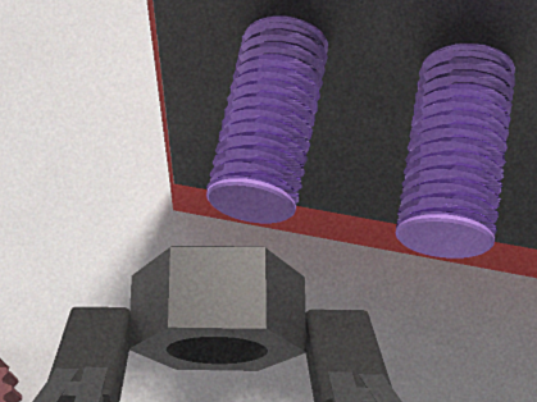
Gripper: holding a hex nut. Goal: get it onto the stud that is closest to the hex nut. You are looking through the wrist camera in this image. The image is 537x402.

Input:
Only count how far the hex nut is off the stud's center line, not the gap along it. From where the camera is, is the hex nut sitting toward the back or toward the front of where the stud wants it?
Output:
back
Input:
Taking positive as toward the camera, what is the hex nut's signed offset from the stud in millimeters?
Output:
-4 mm
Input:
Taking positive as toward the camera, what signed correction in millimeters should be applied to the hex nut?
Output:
+4 mm
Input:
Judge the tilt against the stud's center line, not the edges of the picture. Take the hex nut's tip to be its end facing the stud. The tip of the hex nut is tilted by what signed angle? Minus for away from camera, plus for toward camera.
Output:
-3°
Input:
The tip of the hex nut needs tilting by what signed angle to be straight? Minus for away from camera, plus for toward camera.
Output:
+3°
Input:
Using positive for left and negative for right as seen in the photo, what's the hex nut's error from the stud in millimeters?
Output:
+3 mm
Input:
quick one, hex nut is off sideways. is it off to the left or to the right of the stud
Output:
to the left
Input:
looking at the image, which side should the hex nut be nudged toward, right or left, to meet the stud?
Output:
right
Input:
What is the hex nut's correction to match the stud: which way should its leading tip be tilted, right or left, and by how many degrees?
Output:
Right, 11 degrees
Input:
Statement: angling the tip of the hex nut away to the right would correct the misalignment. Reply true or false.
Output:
true
